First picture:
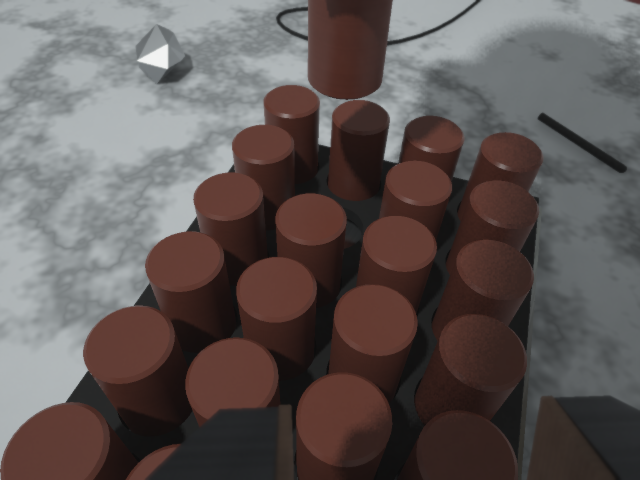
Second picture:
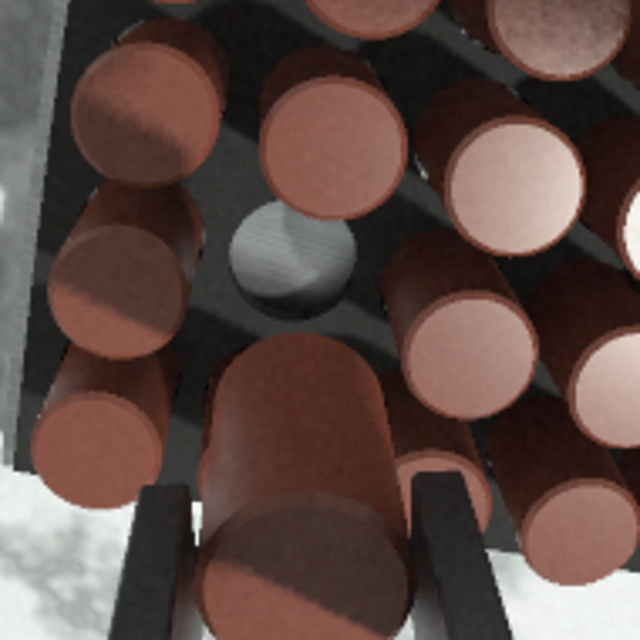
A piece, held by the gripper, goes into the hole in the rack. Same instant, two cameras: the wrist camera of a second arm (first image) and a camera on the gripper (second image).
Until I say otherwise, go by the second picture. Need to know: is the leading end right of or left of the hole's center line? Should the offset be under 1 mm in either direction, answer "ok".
ok
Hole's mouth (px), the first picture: x=333, y=226
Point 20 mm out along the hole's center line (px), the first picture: x=336, y=196
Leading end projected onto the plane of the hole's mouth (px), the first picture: x=333, y=226
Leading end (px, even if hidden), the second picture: x=298, y=408
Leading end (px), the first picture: x=344, y=80

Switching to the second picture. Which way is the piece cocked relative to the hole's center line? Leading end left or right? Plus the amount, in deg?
0°
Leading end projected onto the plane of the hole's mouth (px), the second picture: x=291, y=261
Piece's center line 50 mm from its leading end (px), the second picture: x=305, y=586

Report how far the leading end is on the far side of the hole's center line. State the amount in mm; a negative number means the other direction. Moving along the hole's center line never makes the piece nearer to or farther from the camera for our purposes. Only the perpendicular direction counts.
0.1
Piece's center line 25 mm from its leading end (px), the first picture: x=349, y=10
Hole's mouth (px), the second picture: x=293, y=261

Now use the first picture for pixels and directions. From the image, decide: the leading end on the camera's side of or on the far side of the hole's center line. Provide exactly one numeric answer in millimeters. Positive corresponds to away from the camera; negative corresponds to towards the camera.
0.4
